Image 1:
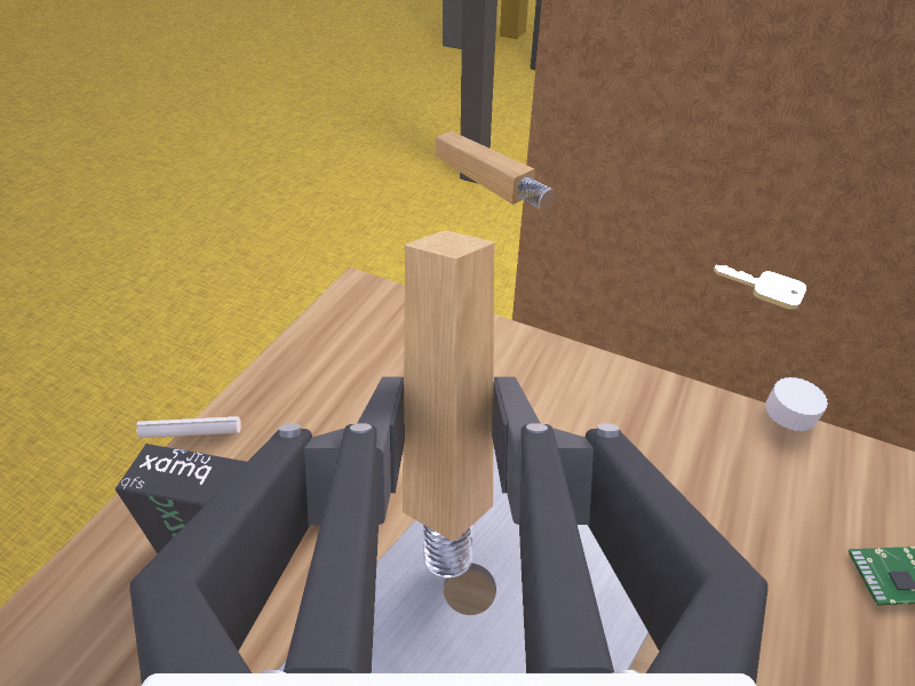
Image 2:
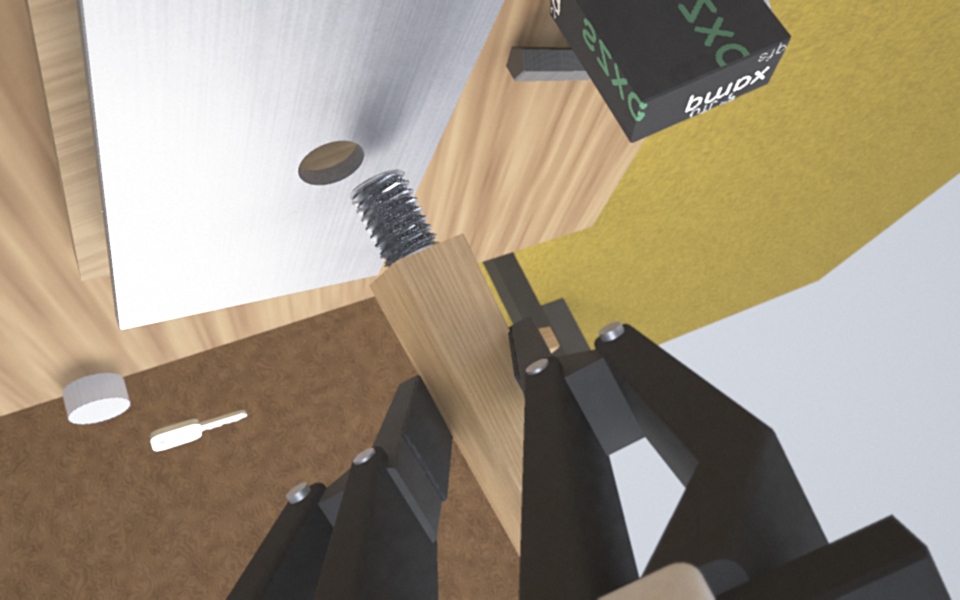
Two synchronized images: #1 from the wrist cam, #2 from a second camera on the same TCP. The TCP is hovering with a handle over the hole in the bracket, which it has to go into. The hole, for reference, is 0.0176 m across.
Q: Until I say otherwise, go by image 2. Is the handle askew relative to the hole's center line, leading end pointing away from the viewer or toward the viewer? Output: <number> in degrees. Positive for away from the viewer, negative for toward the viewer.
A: -17
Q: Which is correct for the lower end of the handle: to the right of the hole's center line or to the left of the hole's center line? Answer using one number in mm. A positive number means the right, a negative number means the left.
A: 8.2
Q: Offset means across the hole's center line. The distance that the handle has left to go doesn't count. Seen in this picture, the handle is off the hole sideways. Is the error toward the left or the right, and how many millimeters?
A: Toward the right, 8.2 mm
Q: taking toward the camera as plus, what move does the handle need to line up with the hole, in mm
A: +4.2 mm
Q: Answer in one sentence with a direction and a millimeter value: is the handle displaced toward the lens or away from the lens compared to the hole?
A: It is displaced 4.2 mm away from the lens.
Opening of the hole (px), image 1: (469, 588)
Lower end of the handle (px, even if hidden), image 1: (447, 560)
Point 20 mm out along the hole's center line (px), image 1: (471, 558)
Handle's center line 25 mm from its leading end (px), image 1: (448, 500)
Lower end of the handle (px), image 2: (375, 183)
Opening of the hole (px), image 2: (331, 163)
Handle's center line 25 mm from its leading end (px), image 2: (420, 269)
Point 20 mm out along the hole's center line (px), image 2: (359, 228)
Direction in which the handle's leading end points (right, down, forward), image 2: [-0.46, -0.89, 0.04]
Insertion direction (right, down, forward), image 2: [-0.41, -0.85, 0.33]
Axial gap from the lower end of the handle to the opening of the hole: 7.7 mm
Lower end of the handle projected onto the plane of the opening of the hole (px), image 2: (365, 159)
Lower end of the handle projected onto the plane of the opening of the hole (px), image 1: (447, 571)
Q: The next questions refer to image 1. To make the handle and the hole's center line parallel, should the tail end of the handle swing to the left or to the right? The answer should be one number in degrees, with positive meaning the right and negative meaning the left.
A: 0
